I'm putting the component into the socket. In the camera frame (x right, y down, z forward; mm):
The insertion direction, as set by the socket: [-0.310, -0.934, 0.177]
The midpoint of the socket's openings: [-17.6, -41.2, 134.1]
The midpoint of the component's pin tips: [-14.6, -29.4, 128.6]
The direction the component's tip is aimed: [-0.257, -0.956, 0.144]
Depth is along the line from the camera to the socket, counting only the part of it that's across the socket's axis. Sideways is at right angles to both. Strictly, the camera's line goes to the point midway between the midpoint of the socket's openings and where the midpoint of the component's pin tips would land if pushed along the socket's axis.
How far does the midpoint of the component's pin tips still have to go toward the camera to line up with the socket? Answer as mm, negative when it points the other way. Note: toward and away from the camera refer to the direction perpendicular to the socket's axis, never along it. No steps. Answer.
-3.2
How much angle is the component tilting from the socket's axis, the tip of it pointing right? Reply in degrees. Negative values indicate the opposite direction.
3.2
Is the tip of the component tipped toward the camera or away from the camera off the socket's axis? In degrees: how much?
toward, 2.0°
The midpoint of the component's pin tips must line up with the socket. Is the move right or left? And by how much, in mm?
right, 1.0 mm
